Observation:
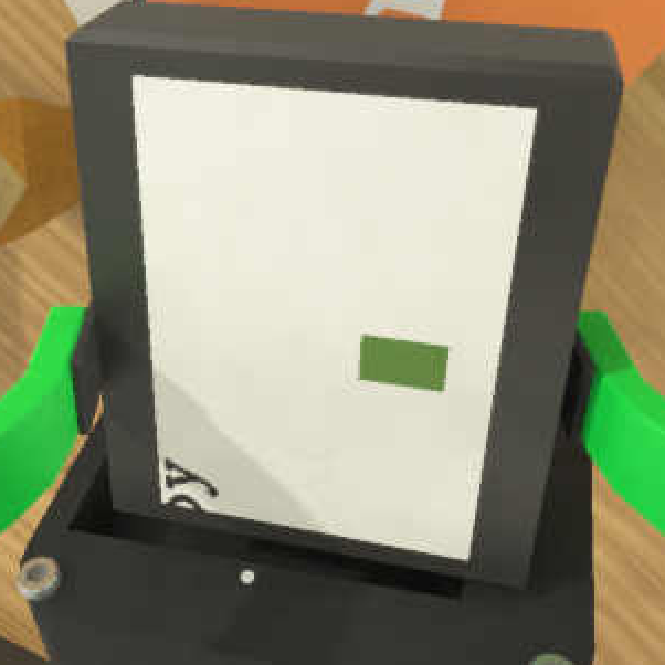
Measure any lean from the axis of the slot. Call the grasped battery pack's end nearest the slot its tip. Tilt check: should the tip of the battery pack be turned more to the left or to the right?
right

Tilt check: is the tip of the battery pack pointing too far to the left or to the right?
left

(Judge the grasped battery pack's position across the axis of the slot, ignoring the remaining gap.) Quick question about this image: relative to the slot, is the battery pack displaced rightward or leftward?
It's displaced rightward.

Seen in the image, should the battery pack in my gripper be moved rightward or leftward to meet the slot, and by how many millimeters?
Leftward, 8.5 mm

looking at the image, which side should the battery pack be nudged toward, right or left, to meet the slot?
left

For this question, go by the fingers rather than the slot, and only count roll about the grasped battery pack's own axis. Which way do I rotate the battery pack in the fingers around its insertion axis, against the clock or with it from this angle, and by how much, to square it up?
Against the clock, 14°

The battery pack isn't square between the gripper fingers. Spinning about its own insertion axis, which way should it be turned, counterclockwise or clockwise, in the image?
counterclockwise

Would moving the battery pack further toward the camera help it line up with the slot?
No

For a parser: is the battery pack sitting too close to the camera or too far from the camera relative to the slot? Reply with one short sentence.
It is too close to the camera.

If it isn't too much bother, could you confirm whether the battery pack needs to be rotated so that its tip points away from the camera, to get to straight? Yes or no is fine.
Yes

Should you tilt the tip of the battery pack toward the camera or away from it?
away
